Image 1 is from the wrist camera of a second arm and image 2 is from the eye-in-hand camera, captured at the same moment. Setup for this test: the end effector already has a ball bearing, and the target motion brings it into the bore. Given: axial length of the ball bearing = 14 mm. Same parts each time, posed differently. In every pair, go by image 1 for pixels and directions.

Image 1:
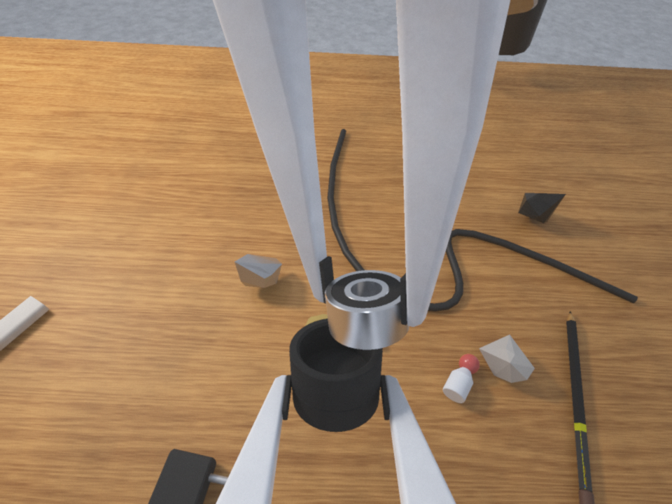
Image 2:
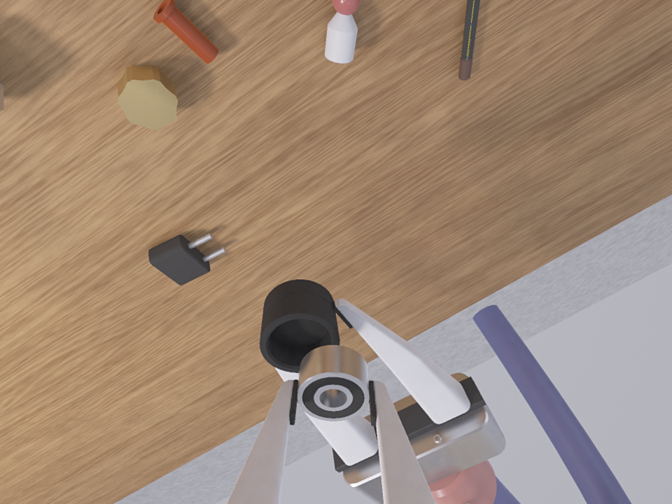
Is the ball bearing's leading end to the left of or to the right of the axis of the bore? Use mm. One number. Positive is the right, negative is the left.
+12
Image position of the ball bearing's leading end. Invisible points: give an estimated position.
(368, 323)

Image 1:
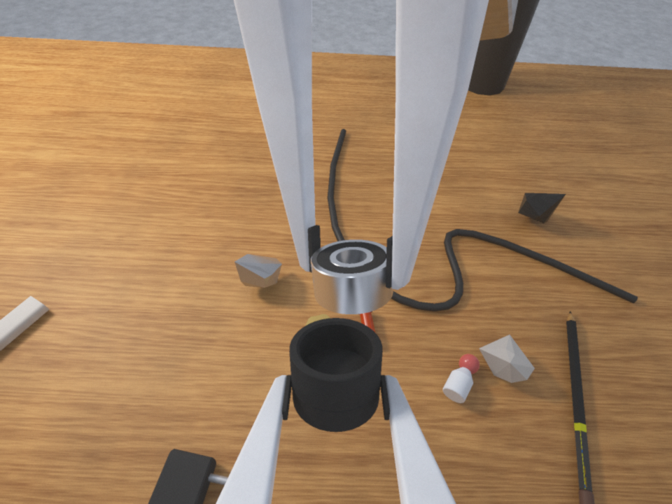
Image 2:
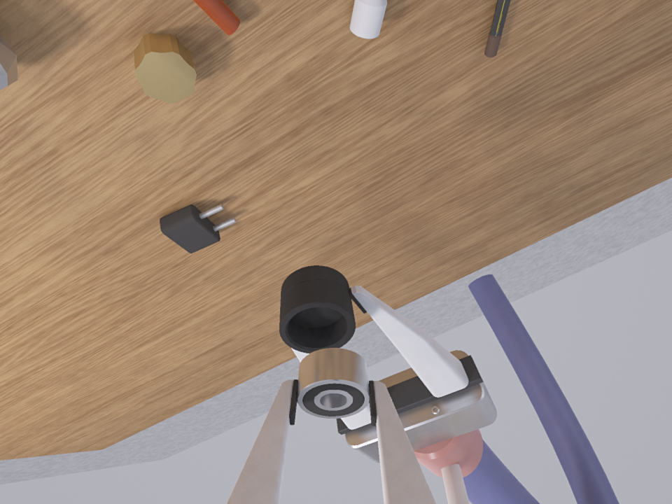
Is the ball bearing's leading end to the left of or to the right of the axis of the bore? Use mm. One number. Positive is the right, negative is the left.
+6
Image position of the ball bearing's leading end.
(353, 291)

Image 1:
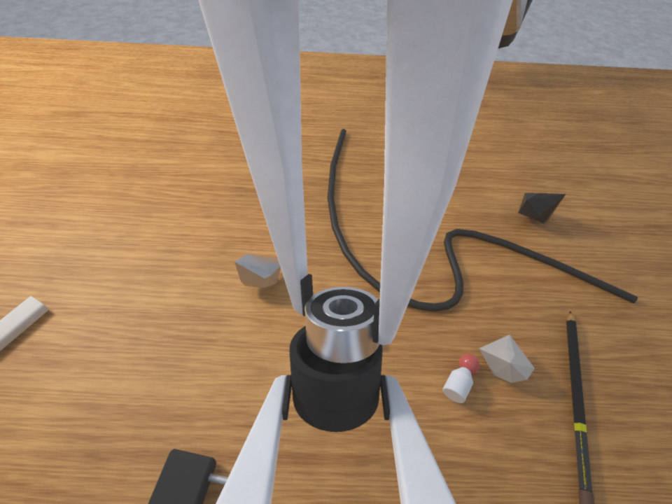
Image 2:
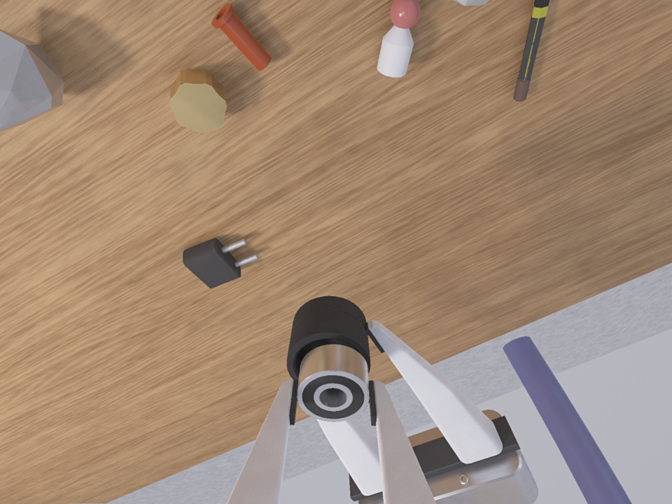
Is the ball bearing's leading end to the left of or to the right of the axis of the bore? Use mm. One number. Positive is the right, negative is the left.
+3
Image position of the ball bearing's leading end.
(343, 337)

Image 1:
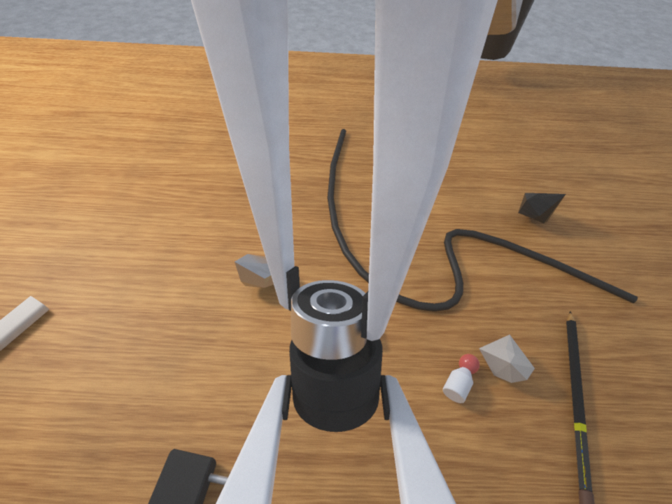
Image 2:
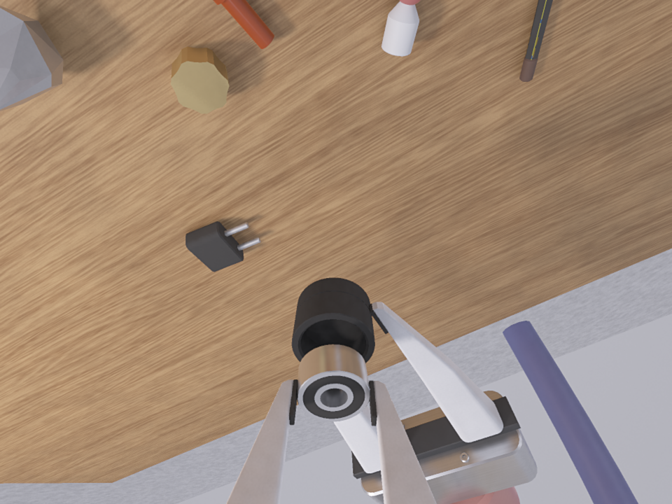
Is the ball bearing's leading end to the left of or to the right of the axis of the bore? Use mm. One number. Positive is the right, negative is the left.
-2
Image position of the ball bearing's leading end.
(329, 332)

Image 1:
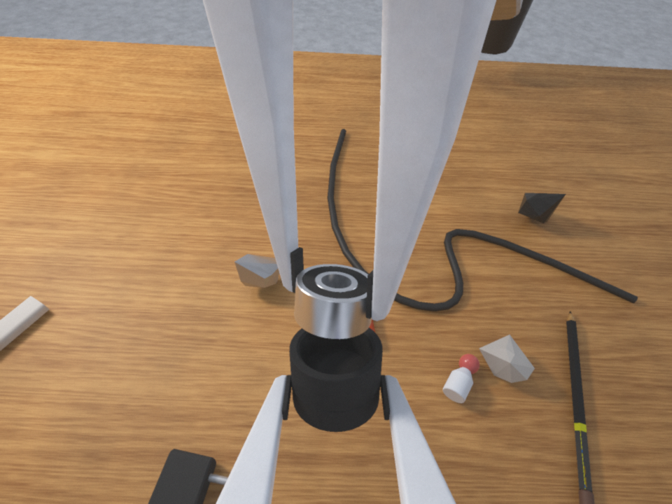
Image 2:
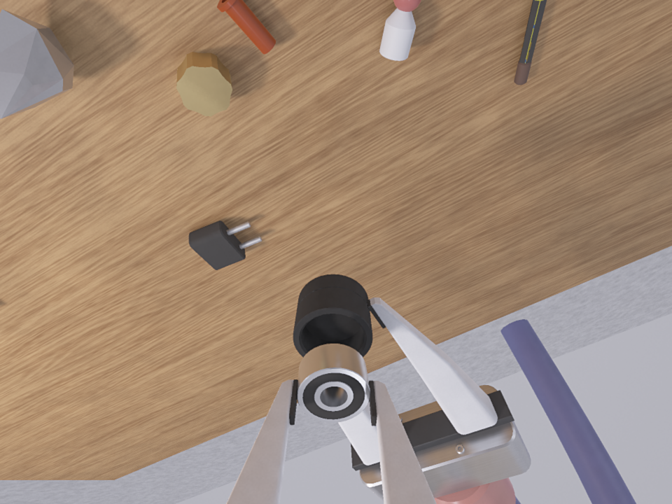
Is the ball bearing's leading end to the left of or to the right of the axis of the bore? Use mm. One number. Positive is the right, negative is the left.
-1
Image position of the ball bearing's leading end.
(332, 315)
